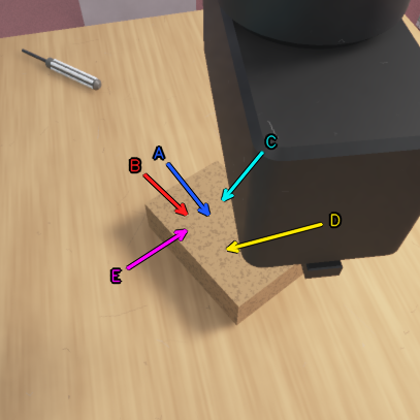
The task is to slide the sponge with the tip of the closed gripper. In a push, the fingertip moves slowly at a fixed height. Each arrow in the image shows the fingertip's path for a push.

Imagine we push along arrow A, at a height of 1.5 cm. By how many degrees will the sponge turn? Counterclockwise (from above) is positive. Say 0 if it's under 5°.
0

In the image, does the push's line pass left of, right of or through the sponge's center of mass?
Through it

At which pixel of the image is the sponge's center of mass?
(226, 237)

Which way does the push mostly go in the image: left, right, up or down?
down

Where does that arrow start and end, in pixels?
From (168, 164) to (207, 213)
